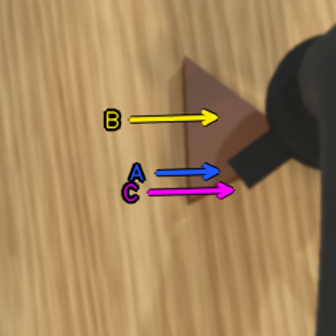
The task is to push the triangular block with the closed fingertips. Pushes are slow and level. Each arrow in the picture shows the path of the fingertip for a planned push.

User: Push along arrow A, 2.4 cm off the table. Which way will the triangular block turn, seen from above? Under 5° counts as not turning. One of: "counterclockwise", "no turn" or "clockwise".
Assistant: counterclockwise
